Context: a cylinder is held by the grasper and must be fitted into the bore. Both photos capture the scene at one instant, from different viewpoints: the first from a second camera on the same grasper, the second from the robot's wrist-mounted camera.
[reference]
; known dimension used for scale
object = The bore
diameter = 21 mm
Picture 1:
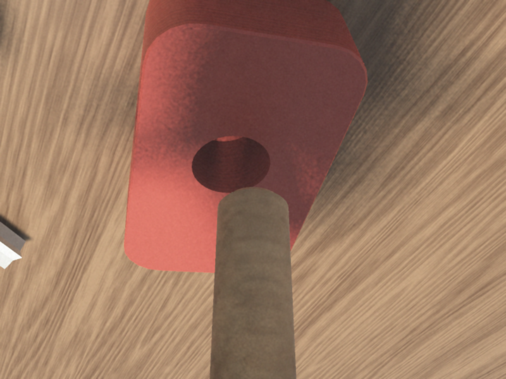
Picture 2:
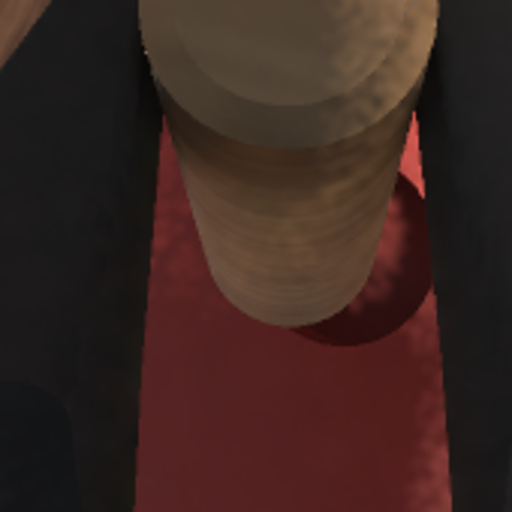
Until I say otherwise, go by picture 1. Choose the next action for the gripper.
Tilt the cylinder's back end 6.8° right and 7.4° toward the camera, pivoting on its leading end. Move the cylinder 0.0043 m left. Then guide it straight in.
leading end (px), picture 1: [253, 202]
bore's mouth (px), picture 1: [231, 165]
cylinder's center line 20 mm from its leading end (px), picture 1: [253, 275]
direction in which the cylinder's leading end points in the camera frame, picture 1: [0.00, -0.81, 0.58]
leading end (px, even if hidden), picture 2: [290, 241]
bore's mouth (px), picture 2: [343, 247]
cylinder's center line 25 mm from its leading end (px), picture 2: [290, 189]
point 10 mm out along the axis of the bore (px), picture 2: [335, 244]
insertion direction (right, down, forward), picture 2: [0.10, 0.26, 0.96]
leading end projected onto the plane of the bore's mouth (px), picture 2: [304, 246]
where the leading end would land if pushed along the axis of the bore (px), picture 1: [247, 165]
